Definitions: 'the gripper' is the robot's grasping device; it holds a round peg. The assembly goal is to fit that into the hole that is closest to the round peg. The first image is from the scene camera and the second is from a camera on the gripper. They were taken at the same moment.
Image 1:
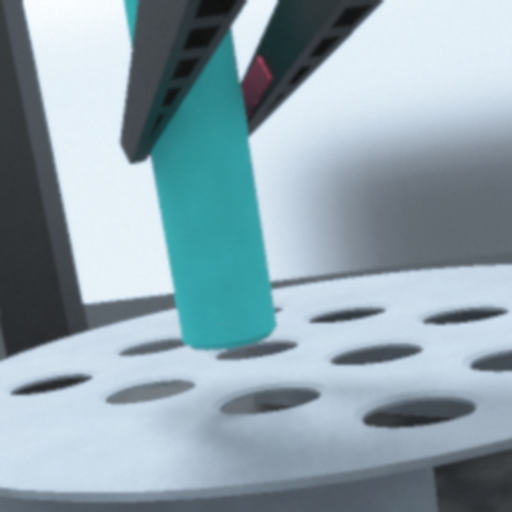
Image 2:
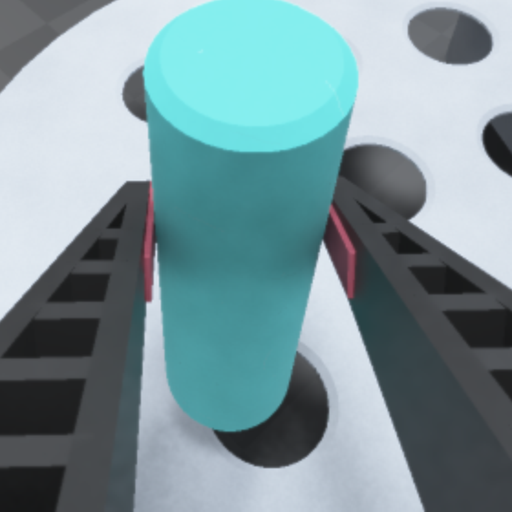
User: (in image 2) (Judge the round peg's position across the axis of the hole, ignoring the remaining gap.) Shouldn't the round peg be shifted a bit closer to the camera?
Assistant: No
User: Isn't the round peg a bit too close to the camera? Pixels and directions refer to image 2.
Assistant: Yes
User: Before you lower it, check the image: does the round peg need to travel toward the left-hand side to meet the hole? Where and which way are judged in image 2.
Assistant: No
